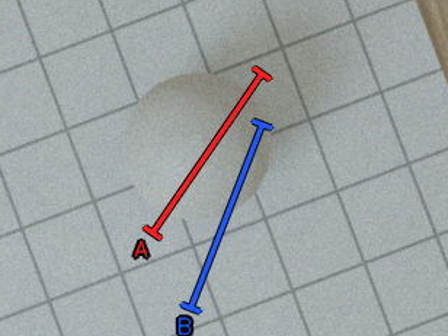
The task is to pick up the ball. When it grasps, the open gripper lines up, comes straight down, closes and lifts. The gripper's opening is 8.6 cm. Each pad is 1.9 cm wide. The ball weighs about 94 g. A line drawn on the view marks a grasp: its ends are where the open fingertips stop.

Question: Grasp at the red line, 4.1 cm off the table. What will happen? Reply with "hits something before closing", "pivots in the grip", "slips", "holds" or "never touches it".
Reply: holds
